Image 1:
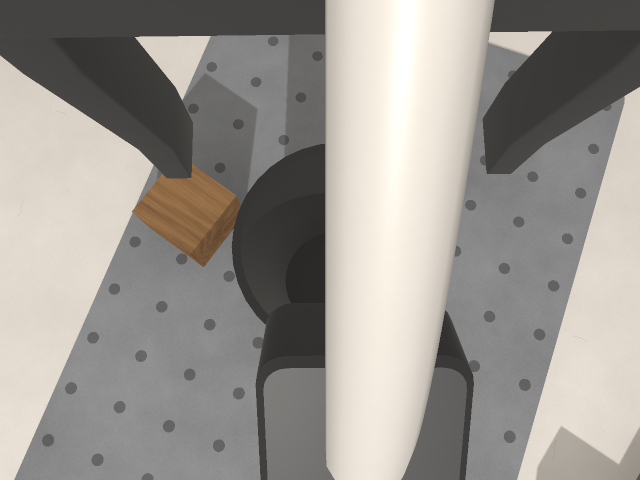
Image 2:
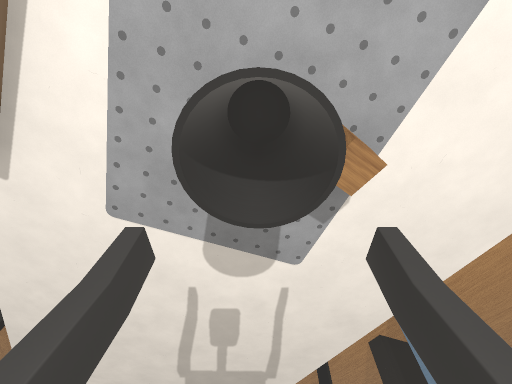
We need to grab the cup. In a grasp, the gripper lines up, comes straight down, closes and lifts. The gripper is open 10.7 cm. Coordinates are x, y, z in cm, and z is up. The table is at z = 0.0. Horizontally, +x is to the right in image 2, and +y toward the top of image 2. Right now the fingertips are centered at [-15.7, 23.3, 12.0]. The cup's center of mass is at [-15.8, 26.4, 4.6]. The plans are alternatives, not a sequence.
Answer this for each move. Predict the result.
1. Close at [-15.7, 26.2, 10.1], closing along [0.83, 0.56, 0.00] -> The fingers miss it, and close on air.
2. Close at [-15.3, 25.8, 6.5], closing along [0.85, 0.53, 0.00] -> It's held firmly, and lifts cleanly.
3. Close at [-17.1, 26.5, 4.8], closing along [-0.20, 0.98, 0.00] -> It's held firmly, and lifts cleanly.
